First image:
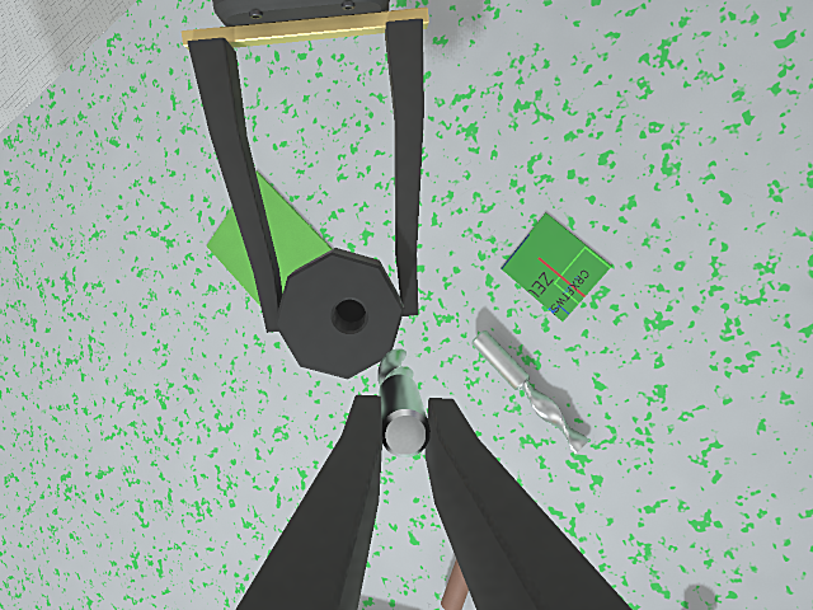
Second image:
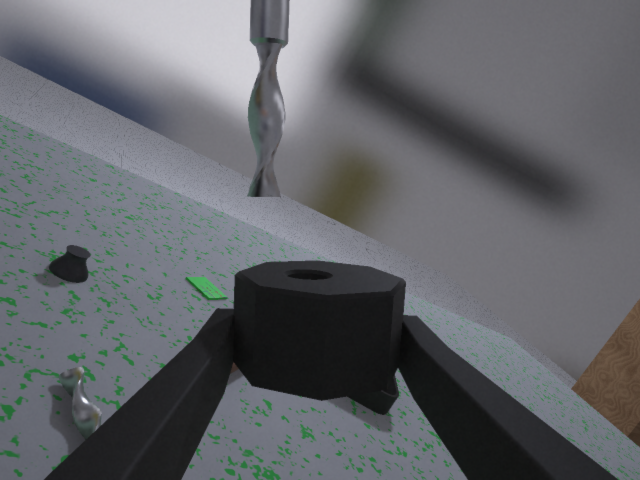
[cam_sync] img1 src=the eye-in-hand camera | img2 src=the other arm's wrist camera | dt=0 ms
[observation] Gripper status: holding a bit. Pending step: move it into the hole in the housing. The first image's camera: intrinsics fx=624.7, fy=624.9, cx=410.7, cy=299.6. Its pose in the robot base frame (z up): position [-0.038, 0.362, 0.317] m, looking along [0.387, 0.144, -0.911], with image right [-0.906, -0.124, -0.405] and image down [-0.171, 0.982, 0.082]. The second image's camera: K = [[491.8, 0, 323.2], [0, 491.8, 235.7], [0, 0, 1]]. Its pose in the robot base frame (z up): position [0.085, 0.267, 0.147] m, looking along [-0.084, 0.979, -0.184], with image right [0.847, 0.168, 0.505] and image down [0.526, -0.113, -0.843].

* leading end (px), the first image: x=393, y=360
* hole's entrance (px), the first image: x=349, y=315
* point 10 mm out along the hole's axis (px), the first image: x=348, y=320
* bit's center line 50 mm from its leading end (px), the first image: x=399, y=398
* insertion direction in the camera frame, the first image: [-0.06, -0.15, 0.99]
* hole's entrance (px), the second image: x=308, y=274
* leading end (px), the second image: x=264, y=196
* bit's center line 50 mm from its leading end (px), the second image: x=269, y=27
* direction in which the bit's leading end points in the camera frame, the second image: [-0.05, 0.99, 0.16]
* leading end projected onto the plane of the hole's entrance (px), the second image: x=261, y=263
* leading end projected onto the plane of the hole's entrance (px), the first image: x=391, y=346
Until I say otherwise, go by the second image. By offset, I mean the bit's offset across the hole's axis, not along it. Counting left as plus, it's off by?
14.3 mm
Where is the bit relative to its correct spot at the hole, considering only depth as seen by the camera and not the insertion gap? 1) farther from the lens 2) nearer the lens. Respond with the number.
1
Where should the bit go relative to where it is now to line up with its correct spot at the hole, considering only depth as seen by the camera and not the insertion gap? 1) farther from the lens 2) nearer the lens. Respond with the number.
2
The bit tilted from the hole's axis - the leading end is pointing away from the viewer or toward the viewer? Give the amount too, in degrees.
away, 2°
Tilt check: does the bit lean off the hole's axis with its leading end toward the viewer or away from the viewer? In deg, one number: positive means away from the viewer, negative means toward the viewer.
2
